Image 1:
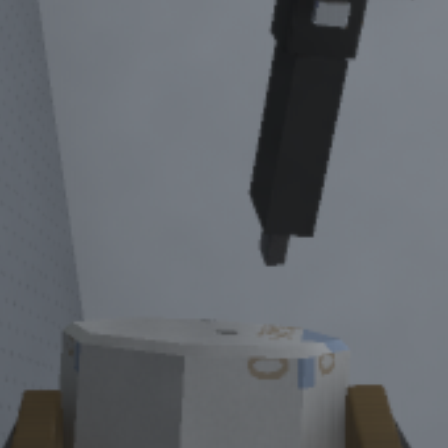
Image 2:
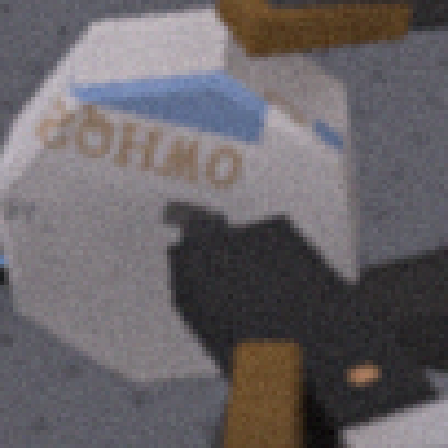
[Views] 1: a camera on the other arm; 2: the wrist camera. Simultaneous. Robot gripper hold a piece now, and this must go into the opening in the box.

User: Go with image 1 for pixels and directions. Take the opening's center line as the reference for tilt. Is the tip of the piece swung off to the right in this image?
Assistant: No.
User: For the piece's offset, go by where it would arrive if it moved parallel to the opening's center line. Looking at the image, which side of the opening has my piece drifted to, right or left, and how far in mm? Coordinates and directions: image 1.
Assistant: Right, 5.5 mm
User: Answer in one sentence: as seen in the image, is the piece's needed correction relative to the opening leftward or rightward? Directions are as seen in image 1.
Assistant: Its needed correction is leftward.
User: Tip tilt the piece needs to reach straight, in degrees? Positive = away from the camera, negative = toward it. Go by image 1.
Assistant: -27°
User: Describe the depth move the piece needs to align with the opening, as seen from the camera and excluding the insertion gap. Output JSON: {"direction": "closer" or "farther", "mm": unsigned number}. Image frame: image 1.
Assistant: {"direction": "farther", "mm": 1.5}
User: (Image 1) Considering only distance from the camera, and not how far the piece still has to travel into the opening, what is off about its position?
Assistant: It is too close to the camera
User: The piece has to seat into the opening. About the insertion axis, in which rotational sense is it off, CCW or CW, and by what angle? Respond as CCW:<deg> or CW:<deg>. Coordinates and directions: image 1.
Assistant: CCW:16
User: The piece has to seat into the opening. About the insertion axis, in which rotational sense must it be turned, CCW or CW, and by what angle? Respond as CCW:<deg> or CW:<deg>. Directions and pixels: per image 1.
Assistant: CW:16
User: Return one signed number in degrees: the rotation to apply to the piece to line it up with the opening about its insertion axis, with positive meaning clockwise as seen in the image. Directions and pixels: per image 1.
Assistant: 16
